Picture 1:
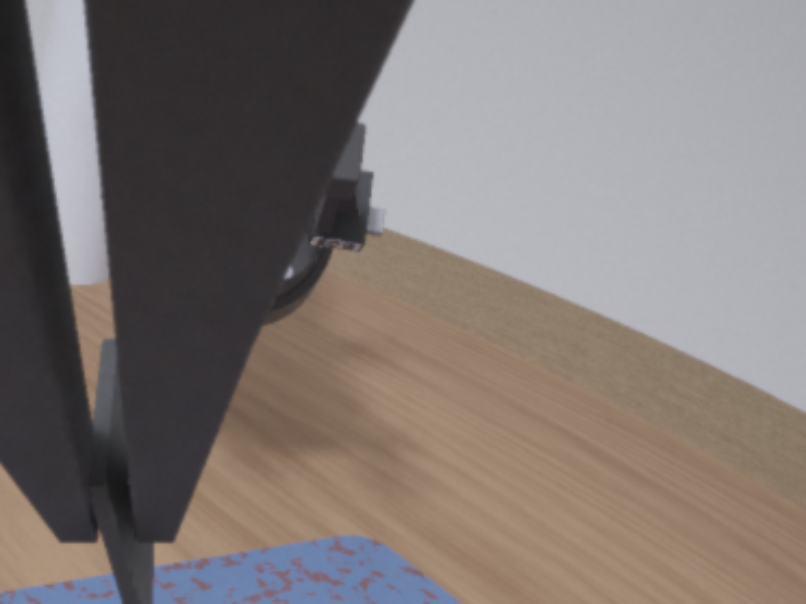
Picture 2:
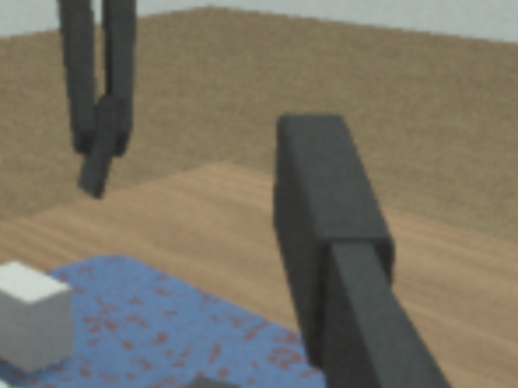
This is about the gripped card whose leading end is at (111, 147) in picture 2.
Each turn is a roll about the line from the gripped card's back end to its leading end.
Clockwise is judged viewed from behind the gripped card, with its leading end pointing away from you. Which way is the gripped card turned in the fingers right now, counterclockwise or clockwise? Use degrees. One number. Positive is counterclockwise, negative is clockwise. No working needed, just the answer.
11

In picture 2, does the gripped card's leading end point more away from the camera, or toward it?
Toward
